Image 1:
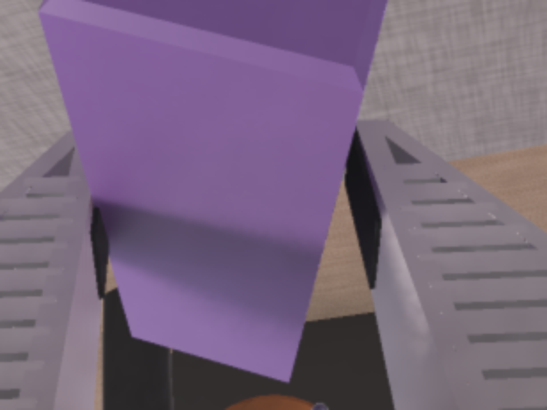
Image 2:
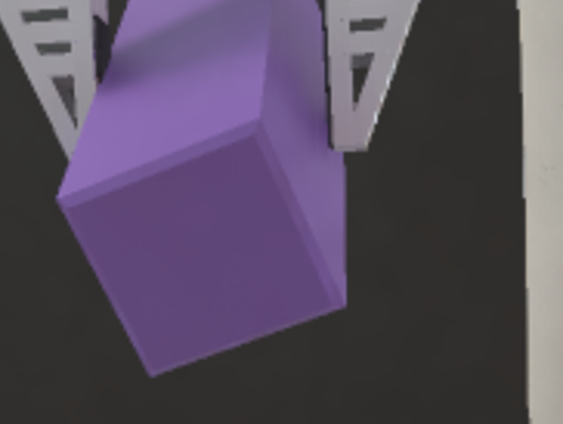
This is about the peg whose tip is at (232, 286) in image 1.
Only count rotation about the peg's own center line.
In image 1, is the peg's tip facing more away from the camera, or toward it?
away
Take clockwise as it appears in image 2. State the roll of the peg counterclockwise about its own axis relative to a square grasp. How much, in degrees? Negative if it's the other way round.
19
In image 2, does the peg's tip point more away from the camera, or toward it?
toward
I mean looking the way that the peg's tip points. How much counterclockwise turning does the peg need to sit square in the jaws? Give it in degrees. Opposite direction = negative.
19
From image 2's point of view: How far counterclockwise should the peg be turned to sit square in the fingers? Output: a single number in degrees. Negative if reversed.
-19
